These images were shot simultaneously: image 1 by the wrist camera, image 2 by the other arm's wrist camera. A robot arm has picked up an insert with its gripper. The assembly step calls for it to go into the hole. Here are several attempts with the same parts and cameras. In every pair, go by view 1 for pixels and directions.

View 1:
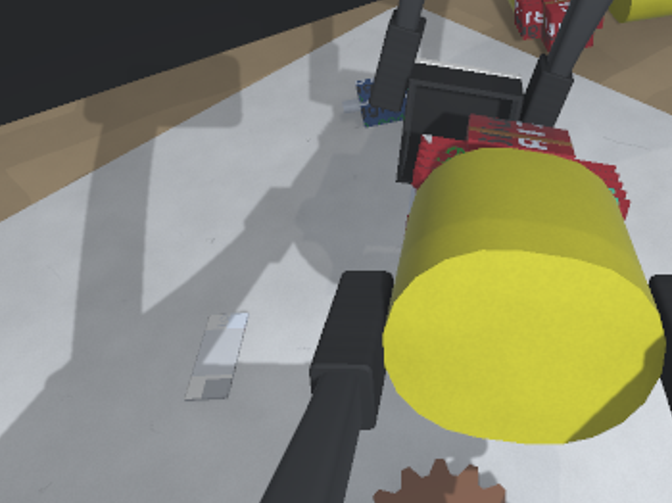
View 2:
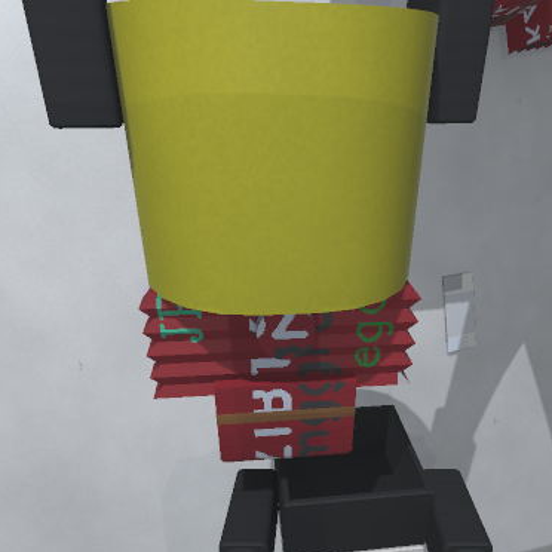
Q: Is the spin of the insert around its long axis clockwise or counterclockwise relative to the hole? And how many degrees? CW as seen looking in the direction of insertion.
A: 0°

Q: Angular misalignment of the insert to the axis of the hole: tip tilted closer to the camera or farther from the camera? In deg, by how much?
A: 0°

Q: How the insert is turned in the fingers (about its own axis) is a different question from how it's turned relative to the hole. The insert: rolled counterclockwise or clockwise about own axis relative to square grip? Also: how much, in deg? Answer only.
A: 9° clockwise

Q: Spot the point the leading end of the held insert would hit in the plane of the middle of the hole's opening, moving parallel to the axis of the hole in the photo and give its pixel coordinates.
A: (508, 151)

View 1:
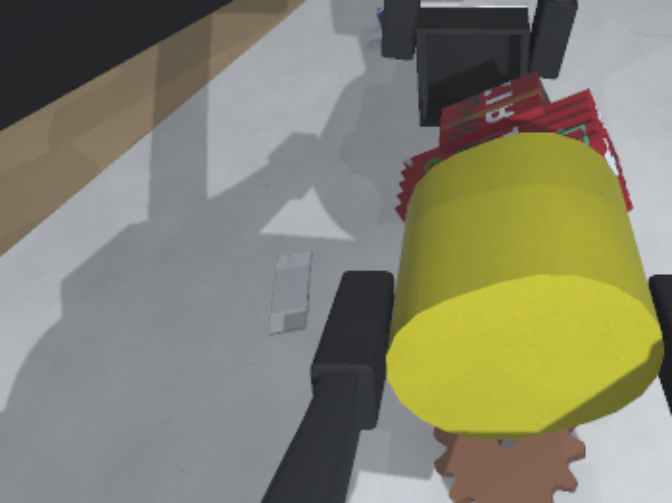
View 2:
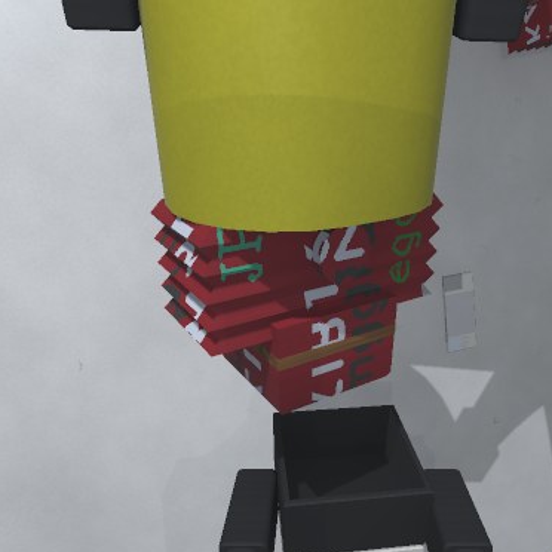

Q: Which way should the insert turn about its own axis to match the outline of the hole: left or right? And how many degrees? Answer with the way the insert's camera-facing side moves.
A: 25° right

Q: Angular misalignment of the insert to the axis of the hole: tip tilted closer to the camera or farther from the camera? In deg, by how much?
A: 0°

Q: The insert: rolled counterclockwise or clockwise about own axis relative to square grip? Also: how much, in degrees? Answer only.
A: 25° counterclockwise

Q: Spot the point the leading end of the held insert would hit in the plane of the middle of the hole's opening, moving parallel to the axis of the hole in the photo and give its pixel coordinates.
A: (506, 87)

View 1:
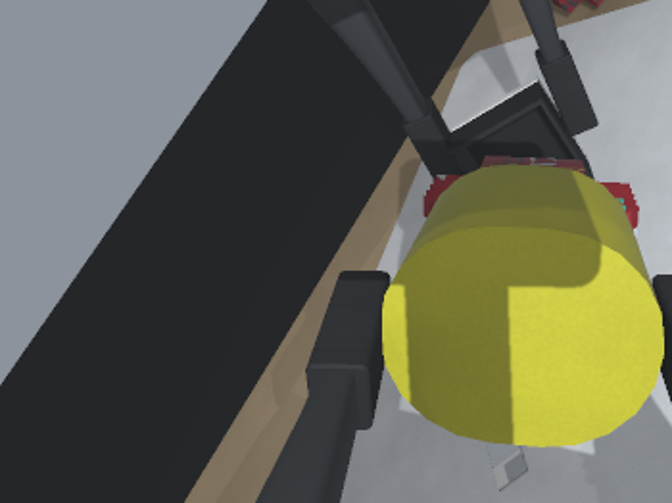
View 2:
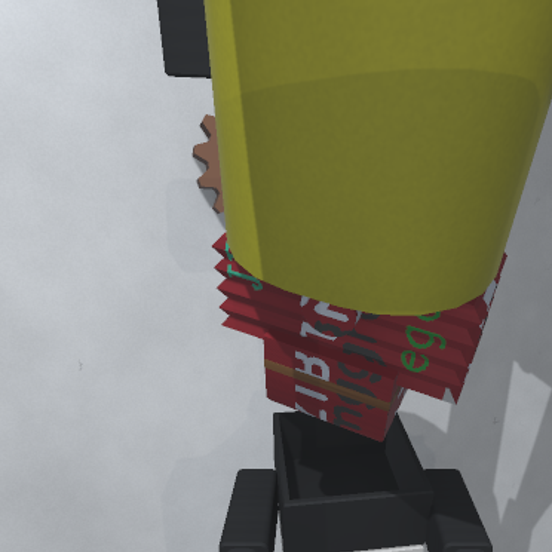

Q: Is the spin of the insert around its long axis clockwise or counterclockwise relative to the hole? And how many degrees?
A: 33° clockwise

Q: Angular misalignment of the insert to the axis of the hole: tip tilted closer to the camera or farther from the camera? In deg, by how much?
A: 11° farther

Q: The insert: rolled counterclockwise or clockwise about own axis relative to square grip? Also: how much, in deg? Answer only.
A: 1° clockwise

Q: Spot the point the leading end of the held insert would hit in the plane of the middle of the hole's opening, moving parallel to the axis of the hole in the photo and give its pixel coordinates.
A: (528, 176)

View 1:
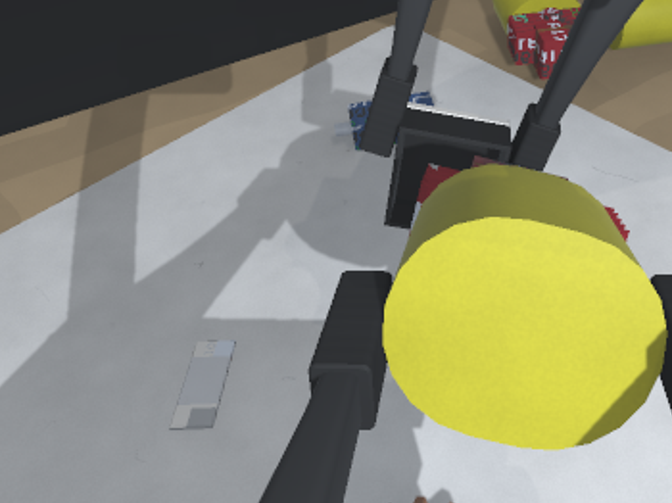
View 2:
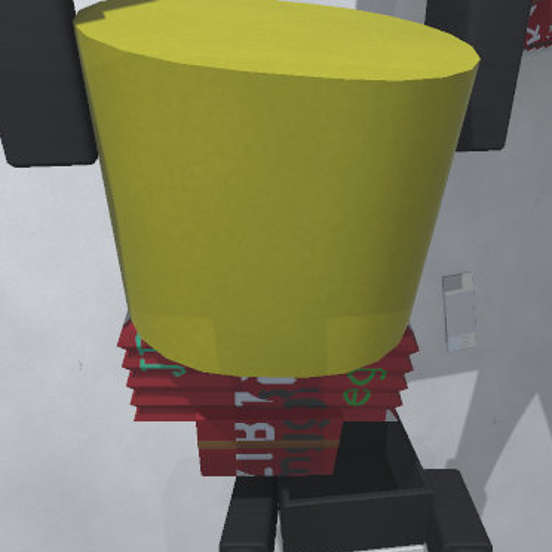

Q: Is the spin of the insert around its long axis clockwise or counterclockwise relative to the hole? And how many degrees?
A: 3° clockwise

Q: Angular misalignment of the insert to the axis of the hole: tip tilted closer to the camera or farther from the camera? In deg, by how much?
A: 13° farther

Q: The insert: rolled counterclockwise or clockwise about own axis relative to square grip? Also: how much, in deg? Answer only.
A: 13° clockwise

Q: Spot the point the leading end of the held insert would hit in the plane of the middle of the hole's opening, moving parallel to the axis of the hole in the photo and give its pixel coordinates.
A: (508, 196)
